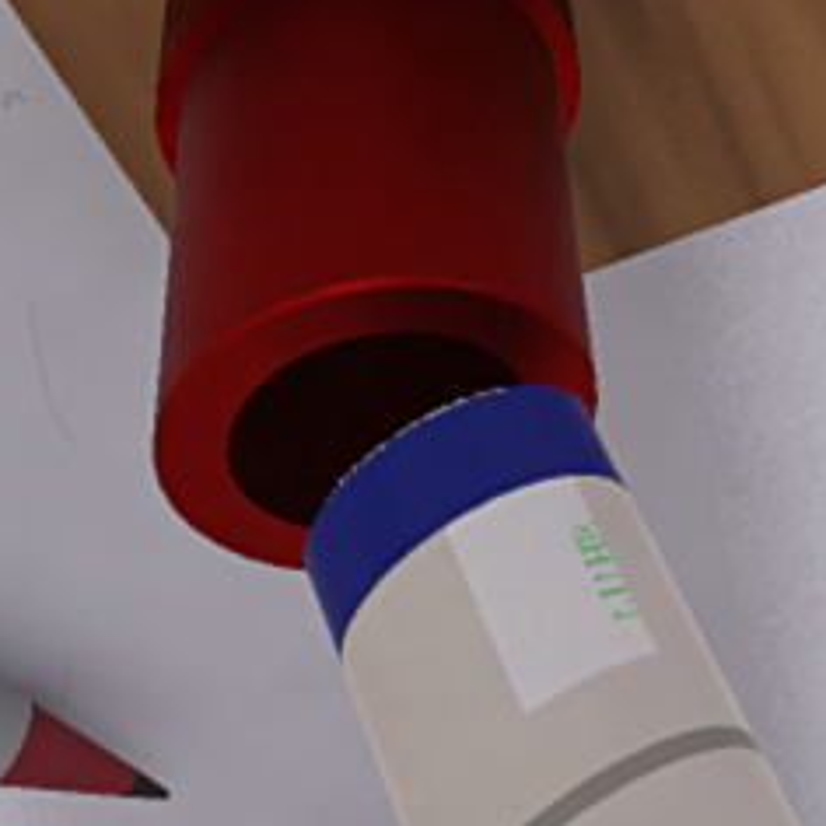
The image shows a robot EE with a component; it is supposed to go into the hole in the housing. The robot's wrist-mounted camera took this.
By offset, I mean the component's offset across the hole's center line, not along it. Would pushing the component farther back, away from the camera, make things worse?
No
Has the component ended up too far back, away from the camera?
No
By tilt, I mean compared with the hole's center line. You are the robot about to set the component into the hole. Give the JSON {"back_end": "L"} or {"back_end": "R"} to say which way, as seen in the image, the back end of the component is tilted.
{"back_end": "R"}
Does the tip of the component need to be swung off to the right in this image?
Yes.
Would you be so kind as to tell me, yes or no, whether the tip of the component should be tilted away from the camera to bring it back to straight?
Yes
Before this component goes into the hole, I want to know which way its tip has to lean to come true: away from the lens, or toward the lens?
Away from the lens
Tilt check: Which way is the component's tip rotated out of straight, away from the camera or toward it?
The tip is rotated 6° toward the camera.
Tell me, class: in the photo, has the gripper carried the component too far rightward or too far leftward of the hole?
It has carried it too far rightward.
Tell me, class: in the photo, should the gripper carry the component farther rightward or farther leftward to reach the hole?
It should carry it farther leftward.
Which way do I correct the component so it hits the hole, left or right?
left
